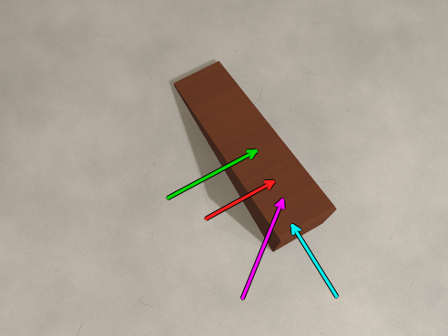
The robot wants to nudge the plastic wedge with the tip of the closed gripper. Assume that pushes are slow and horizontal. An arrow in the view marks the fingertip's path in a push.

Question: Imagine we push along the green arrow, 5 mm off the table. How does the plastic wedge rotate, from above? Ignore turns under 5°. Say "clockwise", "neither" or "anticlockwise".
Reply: clockwise

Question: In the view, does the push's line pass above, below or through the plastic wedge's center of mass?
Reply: Above it

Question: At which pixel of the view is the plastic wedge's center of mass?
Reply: (259, 167)

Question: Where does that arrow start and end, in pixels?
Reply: From (168, 197) to (255, 151)
